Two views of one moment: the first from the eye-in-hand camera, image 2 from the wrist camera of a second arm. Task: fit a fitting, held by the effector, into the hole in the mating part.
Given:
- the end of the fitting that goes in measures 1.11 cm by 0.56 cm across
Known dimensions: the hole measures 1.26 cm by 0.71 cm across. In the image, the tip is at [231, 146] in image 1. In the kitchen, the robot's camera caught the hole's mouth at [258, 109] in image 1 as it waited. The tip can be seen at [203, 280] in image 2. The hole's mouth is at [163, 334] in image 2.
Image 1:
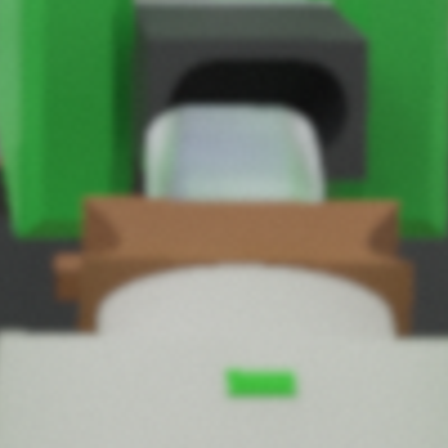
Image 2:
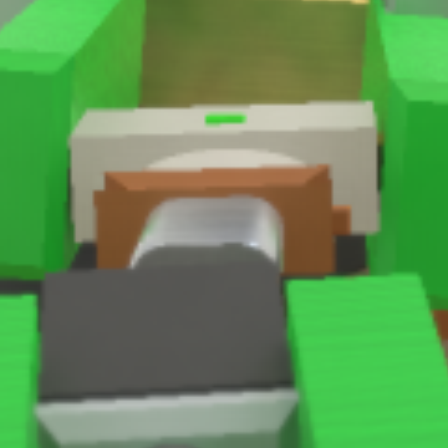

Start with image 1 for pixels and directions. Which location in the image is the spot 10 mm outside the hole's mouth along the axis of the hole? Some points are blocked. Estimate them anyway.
[275, 133]
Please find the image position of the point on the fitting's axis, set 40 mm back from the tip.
[252, 401]
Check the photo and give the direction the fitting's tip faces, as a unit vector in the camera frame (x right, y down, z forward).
[-0.06, -0.35, 0.94]
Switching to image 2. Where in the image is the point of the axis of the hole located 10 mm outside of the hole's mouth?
[160, 280]
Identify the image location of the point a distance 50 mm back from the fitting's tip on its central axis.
[227, 171]
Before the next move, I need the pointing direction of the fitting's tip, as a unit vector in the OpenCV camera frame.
[-0.01, 0.19, -0.98]
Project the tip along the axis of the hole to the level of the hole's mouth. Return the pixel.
[209, 340]
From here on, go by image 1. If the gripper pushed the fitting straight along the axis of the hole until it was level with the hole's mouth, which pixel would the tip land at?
[214, 119]
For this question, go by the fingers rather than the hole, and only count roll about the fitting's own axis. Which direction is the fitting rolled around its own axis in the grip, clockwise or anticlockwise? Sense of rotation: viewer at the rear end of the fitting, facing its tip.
clockwise
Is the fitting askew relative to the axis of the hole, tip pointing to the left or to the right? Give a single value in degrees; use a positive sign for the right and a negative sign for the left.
4
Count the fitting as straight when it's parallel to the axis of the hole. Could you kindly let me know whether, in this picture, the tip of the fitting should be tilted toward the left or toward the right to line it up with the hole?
The tip should be tilted toward the left.
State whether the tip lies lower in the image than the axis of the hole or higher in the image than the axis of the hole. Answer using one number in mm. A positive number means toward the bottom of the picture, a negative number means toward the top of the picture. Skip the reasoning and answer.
0.6
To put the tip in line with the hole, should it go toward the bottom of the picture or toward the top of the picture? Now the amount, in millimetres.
up, 0.6 mm
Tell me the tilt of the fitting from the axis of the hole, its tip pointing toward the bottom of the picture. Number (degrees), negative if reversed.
-10
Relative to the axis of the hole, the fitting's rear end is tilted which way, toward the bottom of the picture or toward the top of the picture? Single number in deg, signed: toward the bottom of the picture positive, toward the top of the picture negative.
10
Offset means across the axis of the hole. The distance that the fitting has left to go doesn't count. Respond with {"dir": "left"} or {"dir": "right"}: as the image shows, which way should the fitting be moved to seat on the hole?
{"dir": "right"}
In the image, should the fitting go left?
No
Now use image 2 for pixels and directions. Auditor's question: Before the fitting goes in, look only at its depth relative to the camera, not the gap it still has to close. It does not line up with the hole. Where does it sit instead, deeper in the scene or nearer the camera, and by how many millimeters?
Deeper in the scene, 0.7 mm
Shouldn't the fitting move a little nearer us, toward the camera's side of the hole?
Yes
